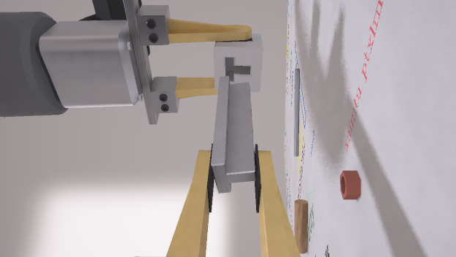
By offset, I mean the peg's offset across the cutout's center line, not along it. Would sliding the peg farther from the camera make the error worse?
No
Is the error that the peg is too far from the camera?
No
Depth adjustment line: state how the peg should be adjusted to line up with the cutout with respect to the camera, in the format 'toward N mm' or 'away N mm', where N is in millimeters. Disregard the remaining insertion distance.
away 2 mm
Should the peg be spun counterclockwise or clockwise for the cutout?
Clockwise
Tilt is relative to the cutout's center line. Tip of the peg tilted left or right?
Left
